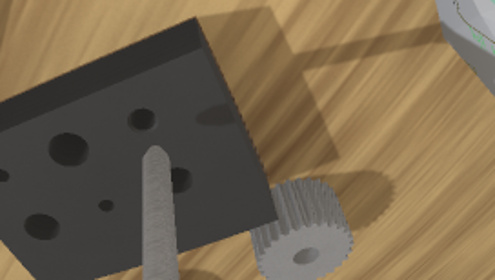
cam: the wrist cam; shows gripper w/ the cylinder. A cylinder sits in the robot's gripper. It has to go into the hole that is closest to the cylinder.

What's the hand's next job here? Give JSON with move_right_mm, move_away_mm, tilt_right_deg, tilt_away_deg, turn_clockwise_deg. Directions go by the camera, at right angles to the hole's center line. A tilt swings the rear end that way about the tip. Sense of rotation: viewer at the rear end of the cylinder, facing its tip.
{"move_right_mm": -2.7, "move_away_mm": -1.3, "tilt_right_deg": 0, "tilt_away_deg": 4, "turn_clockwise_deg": 0}

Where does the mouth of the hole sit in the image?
(143, 121)

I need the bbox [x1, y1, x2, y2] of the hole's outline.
[130, 110, 156, 131]

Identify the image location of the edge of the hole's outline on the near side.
(142, 110)

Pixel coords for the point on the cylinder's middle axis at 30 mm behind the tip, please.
(159, 243)

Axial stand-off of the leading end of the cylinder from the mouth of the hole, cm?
1.07 cm

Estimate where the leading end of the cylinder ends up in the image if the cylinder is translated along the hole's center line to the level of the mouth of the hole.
(154, 125)

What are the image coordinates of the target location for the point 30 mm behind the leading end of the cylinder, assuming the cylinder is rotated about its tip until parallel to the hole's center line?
(158, 252)
